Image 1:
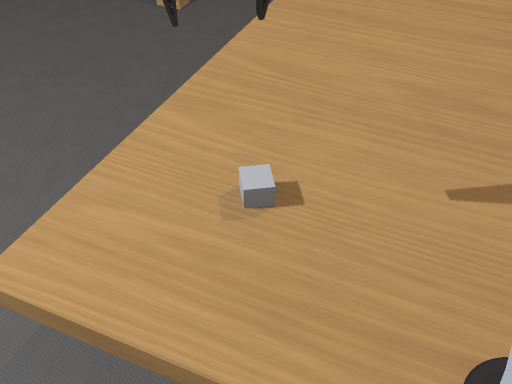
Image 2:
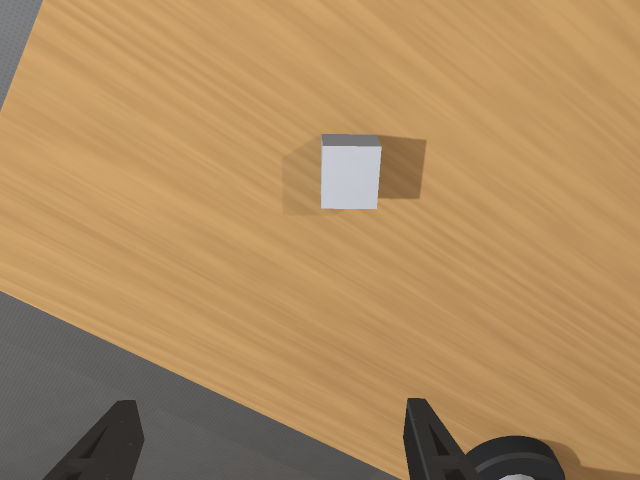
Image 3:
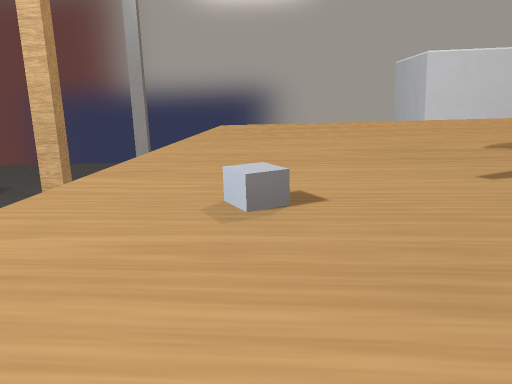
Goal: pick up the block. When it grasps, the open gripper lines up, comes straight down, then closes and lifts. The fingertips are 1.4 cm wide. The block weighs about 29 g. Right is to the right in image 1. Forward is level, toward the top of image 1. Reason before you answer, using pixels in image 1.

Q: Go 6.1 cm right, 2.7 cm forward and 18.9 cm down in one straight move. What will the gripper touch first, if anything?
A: Path of the gripper's tip: (217, 19) to (284, 173)
Height above the table: 20.2 cm to 1.3 cm
After 18.9 cm, a finger hits the block at (248, 166).
Answer: The block
